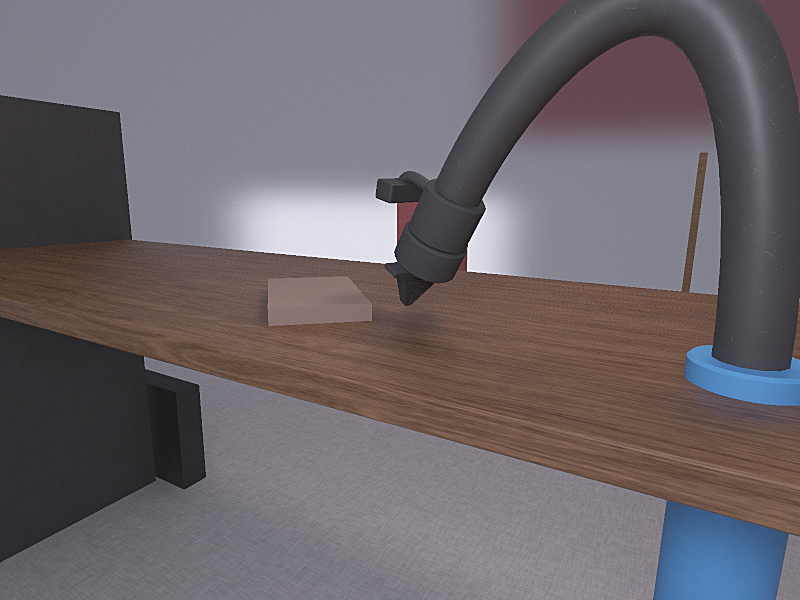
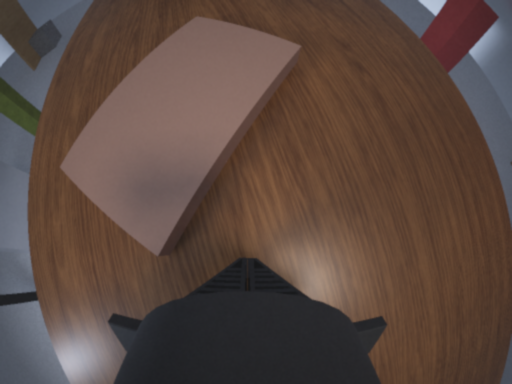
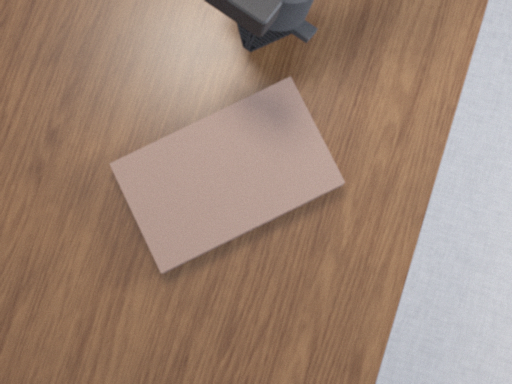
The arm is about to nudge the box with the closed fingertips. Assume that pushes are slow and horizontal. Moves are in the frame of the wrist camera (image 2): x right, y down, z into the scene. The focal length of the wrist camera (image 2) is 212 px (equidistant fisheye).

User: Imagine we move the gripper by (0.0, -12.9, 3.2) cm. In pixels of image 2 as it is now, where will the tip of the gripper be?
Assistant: (250, 80)

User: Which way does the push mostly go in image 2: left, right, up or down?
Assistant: up

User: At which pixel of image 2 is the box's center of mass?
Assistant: (178, 99)

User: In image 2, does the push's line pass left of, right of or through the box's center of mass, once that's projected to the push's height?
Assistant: Right of it

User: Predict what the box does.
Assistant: It slides, and turns counterclockwise by about 15° (seen from above).
